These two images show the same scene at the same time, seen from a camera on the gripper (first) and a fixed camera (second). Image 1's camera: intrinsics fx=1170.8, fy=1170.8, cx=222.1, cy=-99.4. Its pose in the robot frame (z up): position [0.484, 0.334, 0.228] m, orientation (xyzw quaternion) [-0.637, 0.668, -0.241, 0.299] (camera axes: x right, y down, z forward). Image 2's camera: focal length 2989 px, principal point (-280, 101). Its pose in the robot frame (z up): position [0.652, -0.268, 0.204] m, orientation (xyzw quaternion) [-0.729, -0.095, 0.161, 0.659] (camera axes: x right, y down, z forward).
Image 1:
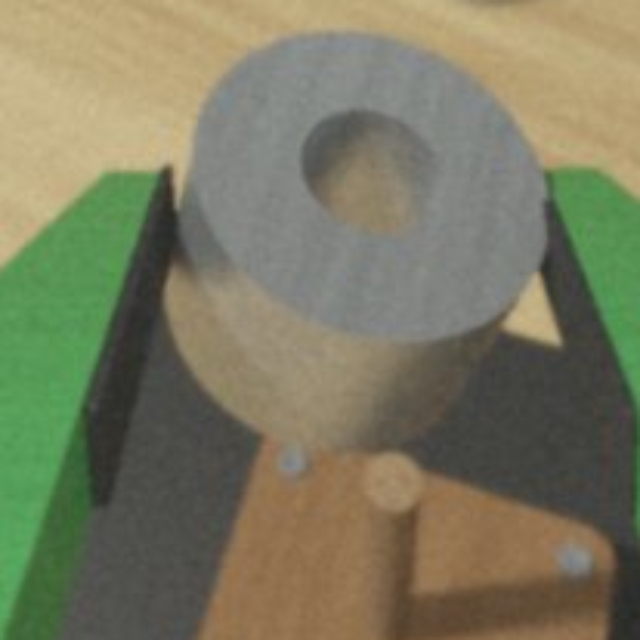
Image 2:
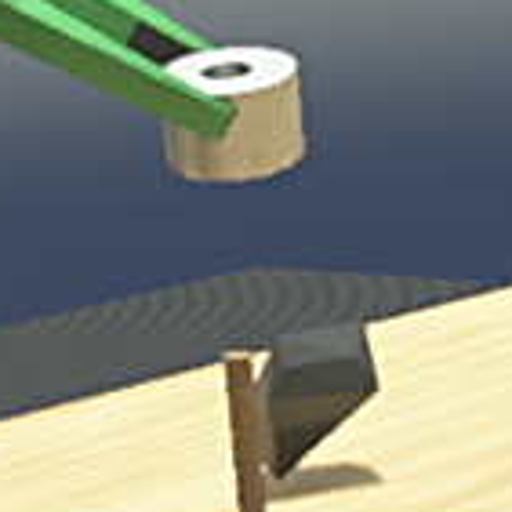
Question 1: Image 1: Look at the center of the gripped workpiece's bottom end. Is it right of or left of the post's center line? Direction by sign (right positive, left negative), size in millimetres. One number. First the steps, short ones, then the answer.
Leading end at (322, 292), post at (393, 481)
Gap along the axis ≈ 39.8 mm
Pushed straight on, it lands at (333, 461)
Its miss has a component of 58.9 px left
Scale that way ≈ 9.25 px/mm
Offset = 58.9 / 9.25 = 6.4 mm
So: -6.4
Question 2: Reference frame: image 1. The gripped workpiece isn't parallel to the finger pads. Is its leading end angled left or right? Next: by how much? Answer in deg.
left, 13°
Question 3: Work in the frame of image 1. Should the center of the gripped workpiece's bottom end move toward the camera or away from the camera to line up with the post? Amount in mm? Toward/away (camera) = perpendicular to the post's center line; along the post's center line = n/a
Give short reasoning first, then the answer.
Image 1: leading end at (322, 292), post at (393, 481)
Image 2: leading end at (235, 156), post at (237, 354)
Let g be the gap along the axis, d the offset away from image 1's camera, and s the offset to the right in image 1
s ≈ -6.4 mm
In image 1 it looks 14.0 mm out along the axis: 0.32 g + 0.95 d + 0.07 s = 14.0
In image 2 it looks 40.1 mm out along the axis: 0.98 g - 0.05 d - 0.17 s = 40.1
Solving: g = 39.9 mm, d = 1.8 mm
So: toward, 1.8 mm
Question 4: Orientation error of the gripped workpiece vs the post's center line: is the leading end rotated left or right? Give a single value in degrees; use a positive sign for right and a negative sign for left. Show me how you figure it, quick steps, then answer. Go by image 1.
Leading end at (322, 292)
10 mm back along its center line: (347, 229)
If it were straight, that would be at (318, 233)
The difference has a component of 28.9 px right
At about 12.55 px/mm, that's 28.9 / 12.55 = 2.3 mm
Its top leans asin(2.3 / 10) = 13° that way, so its leading end points left
So: -13
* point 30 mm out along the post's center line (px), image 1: (396, 363)
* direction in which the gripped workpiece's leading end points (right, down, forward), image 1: [-0.14, 0.73, 0.67]
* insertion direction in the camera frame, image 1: [0.09, 0.70, 0.71]
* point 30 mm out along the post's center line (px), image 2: (223, 209)
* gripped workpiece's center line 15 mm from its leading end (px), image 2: (228, 87)
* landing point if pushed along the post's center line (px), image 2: (254, 348)
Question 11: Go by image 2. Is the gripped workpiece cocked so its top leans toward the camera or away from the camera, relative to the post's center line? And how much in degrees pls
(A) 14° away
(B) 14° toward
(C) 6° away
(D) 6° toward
B
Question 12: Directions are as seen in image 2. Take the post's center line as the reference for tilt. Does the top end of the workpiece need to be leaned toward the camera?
No
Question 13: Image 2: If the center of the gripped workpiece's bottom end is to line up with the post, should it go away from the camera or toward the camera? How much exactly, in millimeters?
toward, 5.6 mm
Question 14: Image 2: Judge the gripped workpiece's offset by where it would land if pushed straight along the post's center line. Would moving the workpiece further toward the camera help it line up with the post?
Yes
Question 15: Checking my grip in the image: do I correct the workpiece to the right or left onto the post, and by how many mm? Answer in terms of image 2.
Left, 3.5 mm
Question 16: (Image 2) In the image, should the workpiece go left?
Yes
